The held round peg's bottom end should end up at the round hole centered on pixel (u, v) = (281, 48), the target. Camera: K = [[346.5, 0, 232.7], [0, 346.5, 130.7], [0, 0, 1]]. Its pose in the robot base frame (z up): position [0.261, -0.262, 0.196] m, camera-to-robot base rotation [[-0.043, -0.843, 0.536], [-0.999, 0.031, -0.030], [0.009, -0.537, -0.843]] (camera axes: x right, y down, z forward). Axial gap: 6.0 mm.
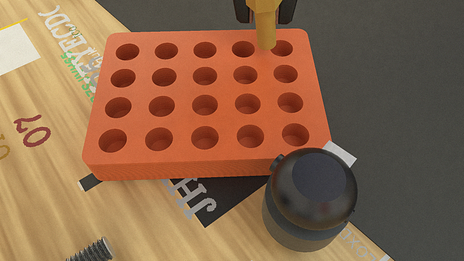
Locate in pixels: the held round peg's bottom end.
(266, 45)
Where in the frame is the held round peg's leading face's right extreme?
(273, 45)
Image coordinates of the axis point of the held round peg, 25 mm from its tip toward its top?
(264, 3)
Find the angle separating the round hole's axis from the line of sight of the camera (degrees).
47°
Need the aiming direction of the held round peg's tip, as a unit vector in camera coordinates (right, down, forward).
[0.13, 0.55, 0.83]
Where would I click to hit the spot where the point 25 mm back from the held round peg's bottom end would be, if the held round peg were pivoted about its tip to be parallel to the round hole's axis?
(272, 3)
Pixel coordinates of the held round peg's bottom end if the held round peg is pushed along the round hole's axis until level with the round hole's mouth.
(265, 54)
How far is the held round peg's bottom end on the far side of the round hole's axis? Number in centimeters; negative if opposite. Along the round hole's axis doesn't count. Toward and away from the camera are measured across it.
-0.6
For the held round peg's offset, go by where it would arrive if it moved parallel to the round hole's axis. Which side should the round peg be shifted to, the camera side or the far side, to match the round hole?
The far side, 6 mm.
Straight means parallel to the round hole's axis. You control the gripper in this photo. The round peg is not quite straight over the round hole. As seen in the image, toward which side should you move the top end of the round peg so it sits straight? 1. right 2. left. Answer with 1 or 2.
1
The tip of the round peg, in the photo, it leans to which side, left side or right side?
right
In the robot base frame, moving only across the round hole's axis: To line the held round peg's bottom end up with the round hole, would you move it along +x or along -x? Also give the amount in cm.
+x, 0.4 cm
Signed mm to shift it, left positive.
-8 mm
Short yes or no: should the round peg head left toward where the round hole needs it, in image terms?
No
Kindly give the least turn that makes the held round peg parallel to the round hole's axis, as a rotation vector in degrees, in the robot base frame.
[8, -1, 0]
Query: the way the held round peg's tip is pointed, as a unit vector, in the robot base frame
[-0.03, -0.13, -0.99]
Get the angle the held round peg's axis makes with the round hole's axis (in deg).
8°
